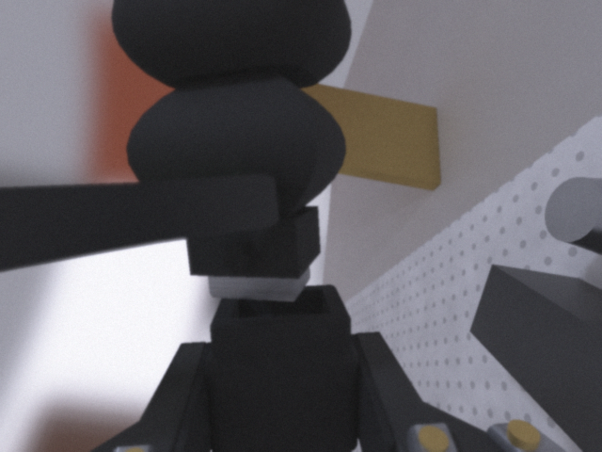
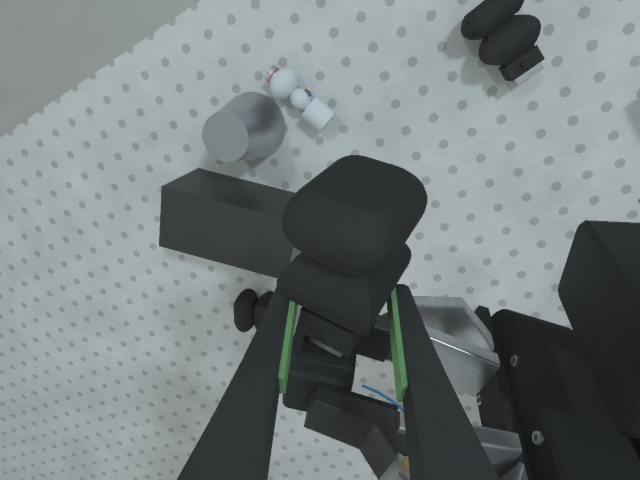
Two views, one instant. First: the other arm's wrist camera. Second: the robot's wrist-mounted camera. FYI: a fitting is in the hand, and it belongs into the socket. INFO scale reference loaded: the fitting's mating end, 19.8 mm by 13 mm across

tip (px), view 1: [262, 289]
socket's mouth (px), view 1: [280, 302]
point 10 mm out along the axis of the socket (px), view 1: [279, 263]
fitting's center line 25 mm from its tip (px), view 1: [253, 180]
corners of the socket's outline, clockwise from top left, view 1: [237, 293], [322, 289], [331, 313], [230, 318]
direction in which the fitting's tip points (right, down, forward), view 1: [0.06, 0.98, 0.17]
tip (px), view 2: [336, 332]
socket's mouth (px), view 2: [326, 331]
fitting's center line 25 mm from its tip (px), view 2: [345, 284]
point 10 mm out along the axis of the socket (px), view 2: [329, 313]
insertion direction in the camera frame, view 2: [-0.08, 0.81, 0.58]
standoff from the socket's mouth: 0.0051 m
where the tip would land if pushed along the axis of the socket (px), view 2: [335, 340]
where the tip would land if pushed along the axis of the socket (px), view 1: [263, 310]
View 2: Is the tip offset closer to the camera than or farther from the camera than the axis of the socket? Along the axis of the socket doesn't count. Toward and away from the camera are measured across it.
closer
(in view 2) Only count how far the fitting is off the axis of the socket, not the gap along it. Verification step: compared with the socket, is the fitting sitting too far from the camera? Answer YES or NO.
NO
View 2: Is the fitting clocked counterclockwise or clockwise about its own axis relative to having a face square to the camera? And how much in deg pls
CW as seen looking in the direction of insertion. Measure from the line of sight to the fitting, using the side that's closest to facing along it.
19° clockwise
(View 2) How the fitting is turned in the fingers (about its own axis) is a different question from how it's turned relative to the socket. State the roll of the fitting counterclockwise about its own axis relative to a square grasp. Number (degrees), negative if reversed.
-26
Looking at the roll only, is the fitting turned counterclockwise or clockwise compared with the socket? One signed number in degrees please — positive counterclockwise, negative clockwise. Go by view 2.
-19
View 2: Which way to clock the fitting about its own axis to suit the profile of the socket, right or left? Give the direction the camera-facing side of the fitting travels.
right
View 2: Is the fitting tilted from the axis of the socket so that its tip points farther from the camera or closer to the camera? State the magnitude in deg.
2° farther
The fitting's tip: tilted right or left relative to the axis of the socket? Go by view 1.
right
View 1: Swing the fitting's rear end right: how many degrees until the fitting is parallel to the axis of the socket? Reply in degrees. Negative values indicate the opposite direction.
2
